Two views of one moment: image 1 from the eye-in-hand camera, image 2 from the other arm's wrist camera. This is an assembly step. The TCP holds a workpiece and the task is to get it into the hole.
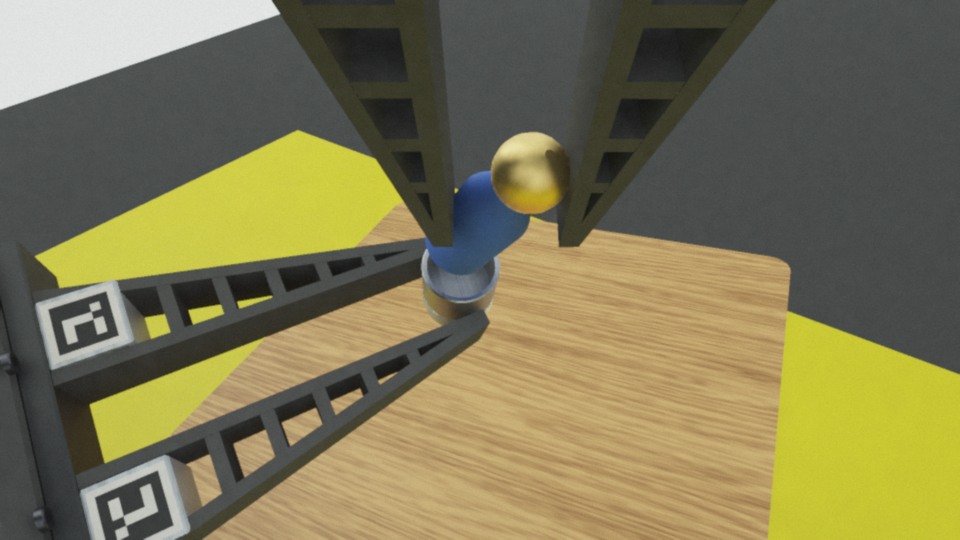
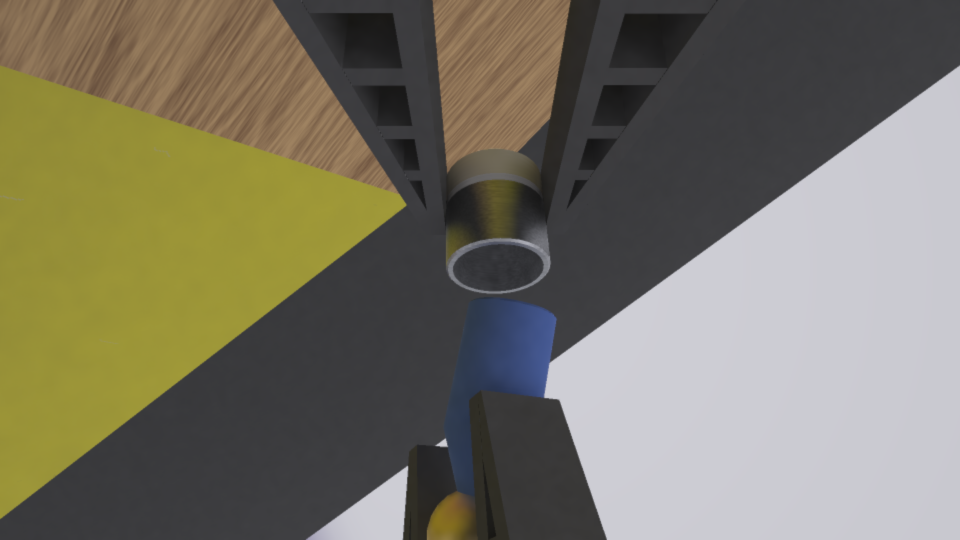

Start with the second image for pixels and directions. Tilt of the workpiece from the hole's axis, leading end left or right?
Right
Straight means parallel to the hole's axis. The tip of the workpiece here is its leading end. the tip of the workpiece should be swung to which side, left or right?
left
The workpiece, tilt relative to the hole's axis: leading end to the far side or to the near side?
Near side
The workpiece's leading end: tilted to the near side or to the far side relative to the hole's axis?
Near side
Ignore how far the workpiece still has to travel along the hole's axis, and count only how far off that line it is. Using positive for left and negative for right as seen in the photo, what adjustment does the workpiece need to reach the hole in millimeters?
+2.3 mm
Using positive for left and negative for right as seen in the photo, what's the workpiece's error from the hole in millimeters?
-2.3 mm
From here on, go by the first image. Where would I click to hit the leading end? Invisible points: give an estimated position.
(457,243)
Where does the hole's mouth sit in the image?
(461,265)
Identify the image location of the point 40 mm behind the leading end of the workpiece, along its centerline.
(531,172)
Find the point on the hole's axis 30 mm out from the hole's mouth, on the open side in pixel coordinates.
(467,208)
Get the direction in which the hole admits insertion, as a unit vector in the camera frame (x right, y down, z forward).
[-0.08, 0.40, 0.91]
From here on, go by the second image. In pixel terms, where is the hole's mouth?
(498,269)
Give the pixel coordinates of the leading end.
(512,309)
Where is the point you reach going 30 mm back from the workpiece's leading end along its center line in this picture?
(482,476)
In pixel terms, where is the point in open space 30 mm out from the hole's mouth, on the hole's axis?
(506,420)
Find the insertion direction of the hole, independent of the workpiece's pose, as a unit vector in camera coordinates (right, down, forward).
[-0.03, -0.85, 0.52]
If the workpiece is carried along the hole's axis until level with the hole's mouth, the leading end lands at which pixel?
(509,268)
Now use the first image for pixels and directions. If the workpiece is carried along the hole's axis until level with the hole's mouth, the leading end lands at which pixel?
(455,259)
